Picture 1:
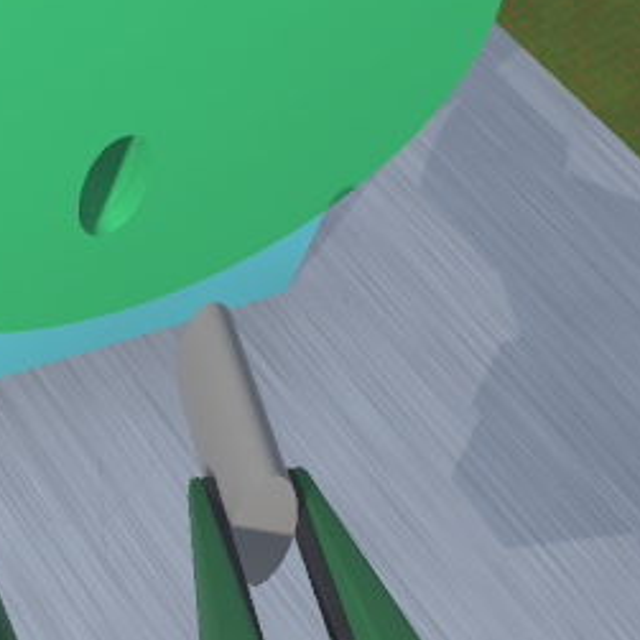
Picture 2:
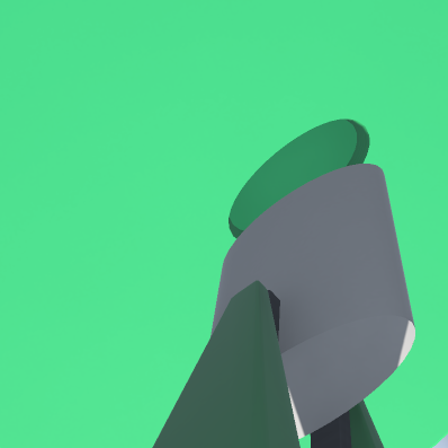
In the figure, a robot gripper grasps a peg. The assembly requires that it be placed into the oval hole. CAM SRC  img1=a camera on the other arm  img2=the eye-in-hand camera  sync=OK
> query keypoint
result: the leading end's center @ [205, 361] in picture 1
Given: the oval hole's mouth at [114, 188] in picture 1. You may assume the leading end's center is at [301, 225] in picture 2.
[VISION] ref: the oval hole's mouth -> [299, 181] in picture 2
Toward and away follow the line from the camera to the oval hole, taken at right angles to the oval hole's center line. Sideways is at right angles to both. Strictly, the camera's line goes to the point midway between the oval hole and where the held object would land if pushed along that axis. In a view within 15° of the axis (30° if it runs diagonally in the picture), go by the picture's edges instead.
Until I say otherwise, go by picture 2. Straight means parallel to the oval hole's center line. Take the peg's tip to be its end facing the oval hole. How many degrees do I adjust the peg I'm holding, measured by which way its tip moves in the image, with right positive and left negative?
-5°
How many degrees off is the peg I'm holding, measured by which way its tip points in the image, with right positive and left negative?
5°
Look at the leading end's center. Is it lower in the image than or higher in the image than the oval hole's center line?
Lower
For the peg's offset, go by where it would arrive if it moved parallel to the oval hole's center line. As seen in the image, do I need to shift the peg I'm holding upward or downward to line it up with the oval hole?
upward
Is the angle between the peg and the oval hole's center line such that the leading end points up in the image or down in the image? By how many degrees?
Up, 21 deg
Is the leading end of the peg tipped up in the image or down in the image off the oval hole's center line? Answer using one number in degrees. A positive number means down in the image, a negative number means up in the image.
-21
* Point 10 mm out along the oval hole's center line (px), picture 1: [134, 229]
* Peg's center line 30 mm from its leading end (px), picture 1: [249, 495]
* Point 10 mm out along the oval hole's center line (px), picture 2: [303, 186]
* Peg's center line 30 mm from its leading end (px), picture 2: [300, 349]
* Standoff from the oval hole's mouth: 42.1 mm
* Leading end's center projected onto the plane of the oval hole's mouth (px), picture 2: [283, 196]
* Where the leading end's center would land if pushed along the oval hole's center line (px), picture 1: [115, 176]
